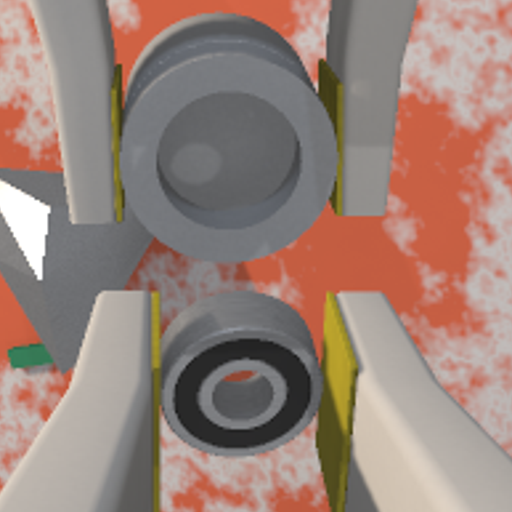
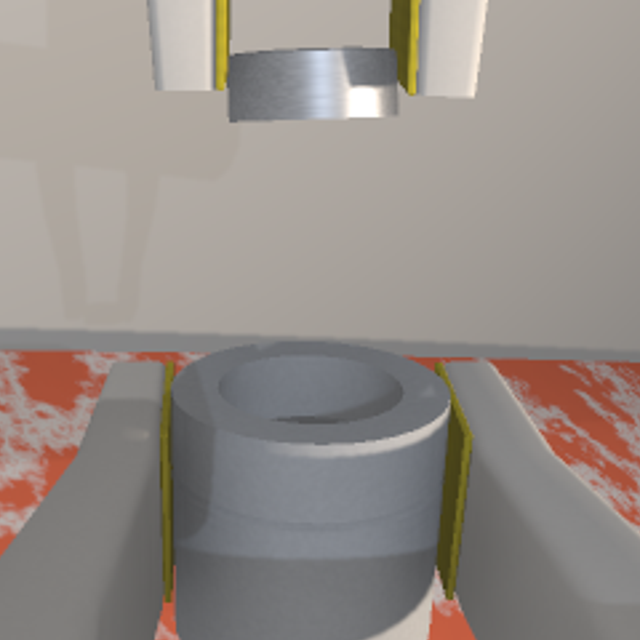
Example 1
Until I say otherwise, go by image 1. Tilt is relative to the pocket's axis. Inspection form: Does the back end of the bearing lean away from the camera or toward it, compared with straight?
The back end leans 8.8° away from the camera.
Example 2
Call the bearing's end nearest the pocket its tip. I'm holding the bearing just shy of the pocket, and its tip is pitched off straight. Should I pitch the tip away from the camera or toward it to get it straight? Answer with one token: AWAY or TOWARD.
AWAY
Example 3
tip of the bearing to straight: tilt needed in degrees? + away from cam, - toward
+8.8°
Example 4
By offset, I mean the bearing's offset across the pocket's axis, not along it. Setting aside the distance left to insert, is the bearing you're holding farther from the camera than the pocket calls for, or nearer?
Farther
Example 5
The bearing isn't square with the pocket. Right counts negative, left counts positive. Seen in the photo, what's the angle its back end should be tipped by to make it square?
1.9°
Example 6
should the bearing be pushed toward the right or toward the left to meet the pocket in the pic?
toward the right
